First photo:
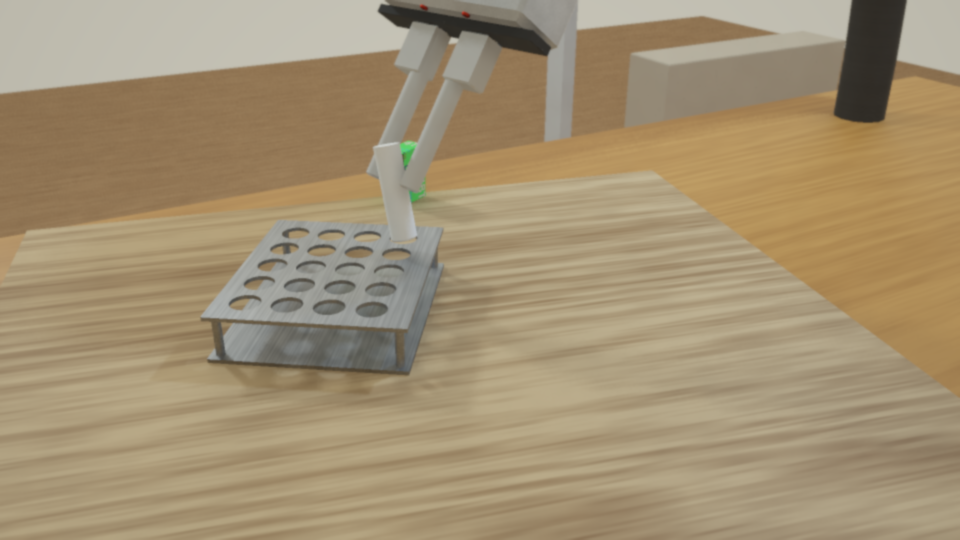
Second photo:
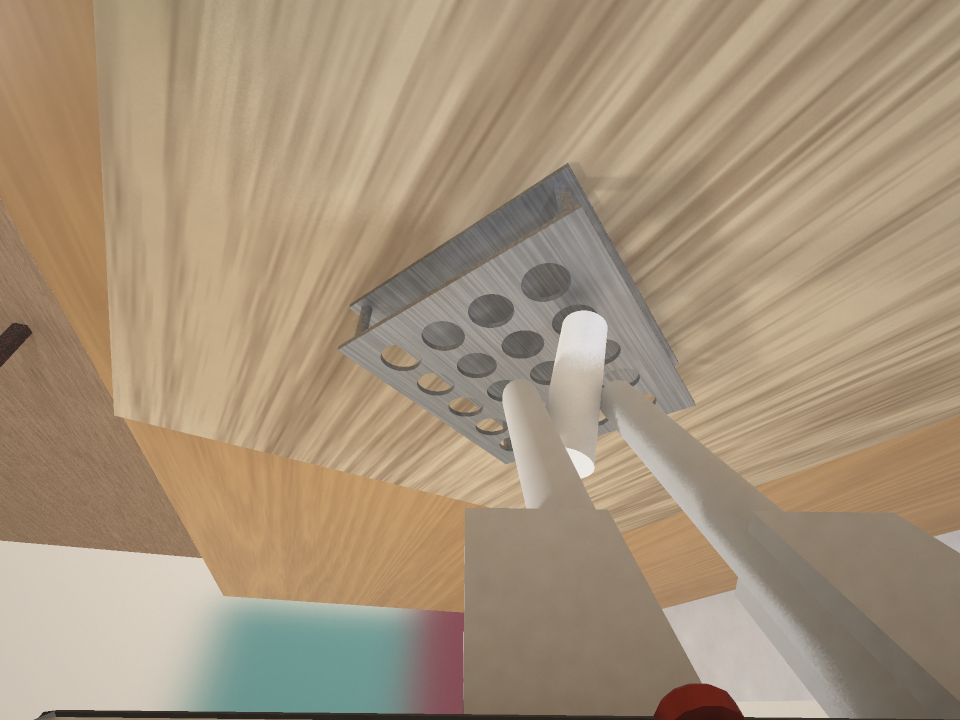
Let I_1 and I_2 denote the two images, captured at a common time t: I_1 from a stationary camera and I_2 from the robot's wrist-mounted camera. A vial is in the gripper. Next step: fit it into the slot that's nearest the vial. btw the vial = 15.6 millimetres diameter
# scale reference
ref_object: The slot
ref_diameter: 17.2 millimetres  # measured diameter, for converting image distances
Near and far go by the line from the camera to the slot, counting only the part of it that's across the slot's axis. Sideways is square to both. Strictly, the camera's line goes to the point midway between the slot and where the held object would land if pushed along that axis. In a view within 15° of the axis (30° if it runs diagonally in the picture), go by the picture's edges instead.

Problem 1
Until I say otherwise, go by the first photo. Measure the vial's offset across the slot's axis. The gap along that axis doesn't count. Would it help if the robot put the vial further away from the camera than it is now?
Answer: No

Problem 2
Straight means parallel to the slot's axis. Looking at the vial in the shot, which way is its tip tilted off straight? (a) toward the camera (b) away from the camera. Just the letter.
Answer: a

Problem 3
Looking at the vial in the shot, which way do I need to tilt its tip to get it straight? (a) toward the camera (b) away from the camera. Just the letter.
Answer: b

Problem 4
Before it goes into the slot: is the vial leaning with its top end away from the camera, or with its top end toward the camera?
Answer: away

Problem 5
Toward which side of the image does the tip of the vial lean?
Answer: Right

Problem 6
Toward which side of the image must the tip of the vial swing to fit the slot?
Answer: Left

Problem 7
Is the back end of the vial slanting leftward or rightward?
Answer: It slants leftward.

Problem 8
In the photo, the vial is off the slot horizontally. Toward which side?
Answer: The right side
